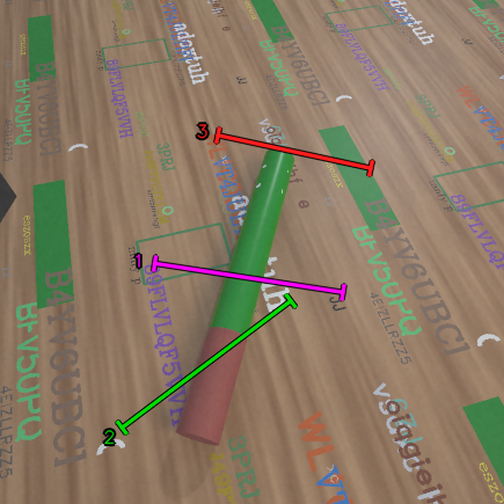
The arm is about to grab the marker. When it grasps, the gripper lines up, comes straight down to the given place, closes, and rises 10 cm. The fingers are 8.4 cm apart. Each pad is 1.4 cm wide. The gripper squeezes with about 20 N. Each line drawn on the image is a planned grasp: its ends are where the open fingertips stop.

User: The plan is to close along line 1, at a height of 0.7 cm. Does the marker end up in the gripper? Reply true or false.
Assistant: true
